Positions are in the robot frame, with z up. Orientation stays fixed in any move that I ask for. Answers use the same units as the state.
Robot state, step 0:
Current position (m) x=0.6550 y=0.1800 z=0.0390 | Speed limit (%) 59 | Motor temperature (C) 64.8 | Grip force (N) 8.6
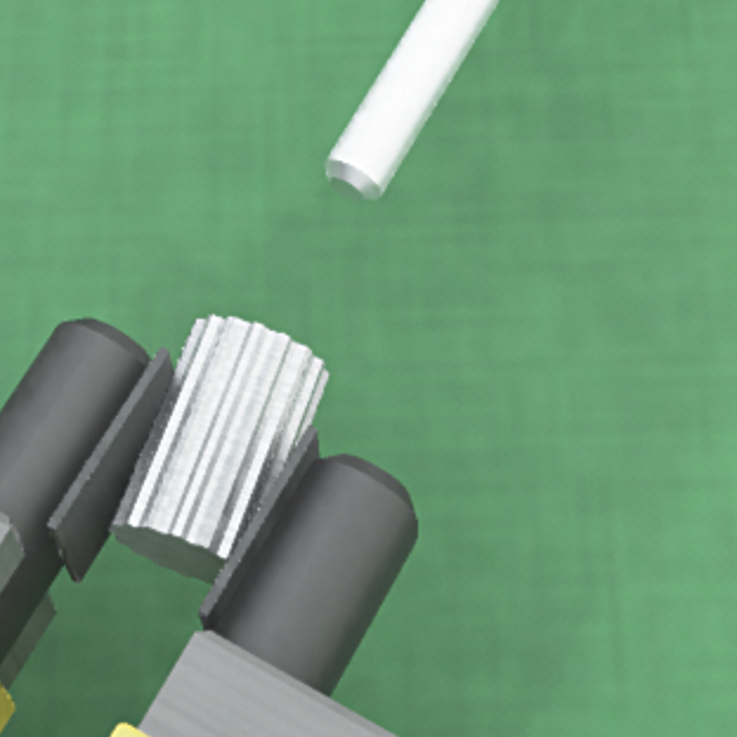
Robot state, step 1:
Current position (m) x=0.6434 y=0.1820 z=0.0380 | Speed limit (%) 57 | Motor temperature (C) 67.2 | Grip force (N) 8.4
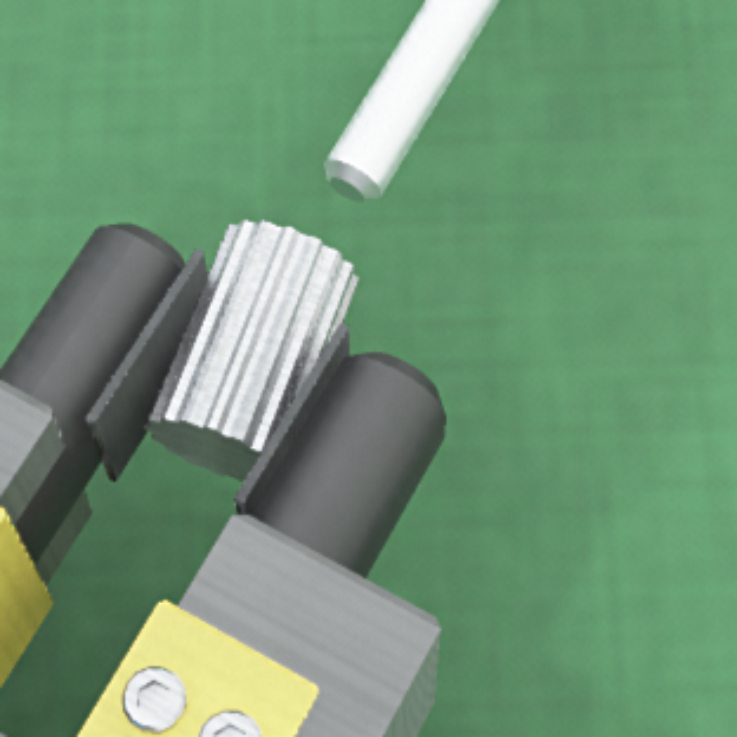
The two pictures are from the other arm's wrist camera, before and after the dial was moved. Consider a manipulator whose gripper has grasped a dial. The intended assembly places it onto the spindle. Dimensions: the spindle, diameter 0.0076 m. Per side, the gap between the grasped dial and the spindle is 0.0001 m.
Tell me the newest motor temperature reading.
67.2 C
